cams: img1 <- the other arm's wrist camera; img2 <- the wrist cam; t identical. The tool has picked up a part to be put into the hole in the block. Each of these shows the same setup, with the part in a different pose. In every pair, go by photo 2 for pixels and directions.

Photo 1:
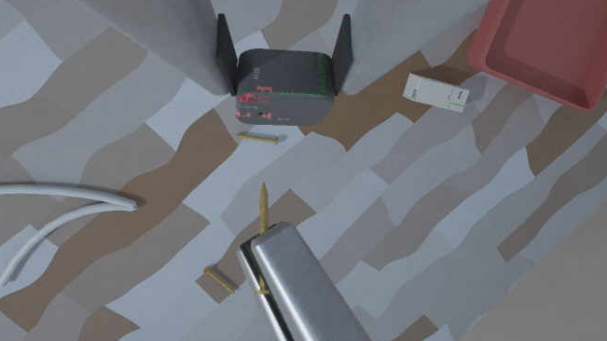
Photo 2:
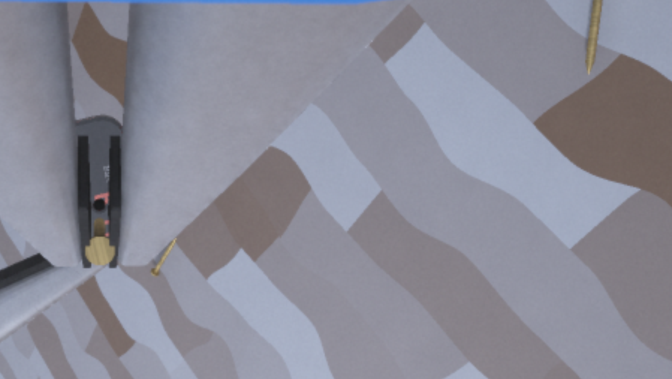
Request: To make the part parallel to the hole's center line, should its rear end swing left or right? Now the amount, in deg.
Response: 0°
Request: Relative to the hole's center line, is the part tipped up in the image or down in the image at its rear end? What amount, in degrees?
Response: 0°
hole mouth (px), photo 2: (99, 205)
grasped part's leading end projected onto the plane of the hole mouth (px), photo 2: (99, 205)

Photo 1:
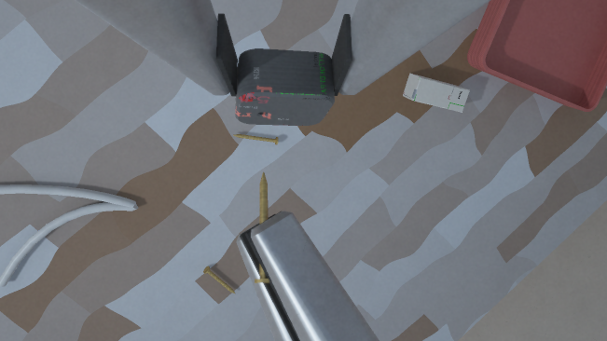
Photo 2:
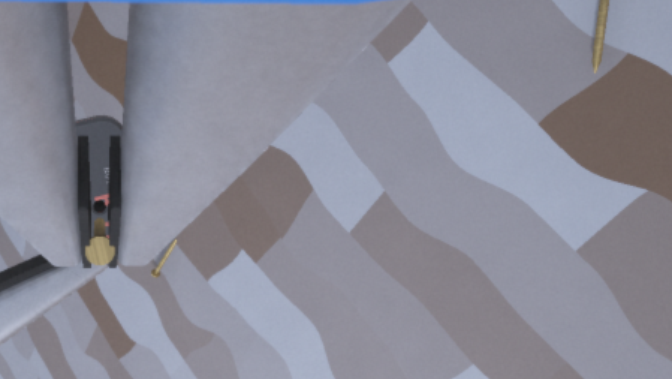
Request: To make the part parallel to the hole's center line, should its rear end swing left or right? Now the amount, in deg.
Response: 0°
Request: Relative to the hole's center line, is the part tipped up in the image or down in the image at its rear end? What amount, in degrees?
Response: 0°
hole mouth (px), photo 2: (99, 206)
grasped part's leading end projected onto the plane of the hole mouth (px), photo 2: (99, 206)

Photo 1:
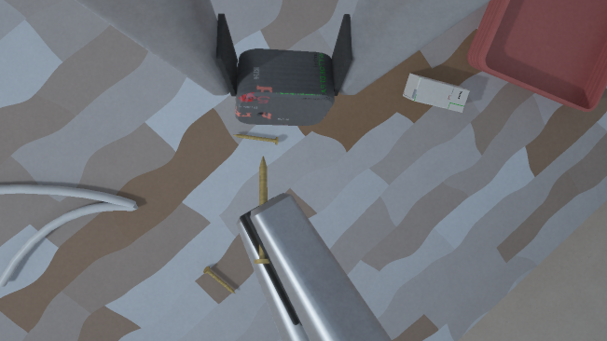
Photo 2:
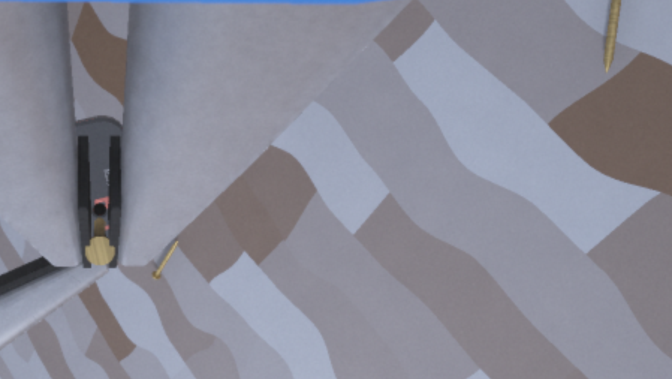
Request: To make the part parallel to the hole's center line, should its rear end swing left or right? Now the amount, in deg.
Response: 0°
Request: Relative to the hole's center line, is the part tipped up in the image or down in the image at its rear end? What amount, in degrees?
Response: 0°
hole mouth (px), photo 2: (99, 209)
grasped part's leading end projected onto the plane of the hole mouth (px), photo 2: (99, 210)
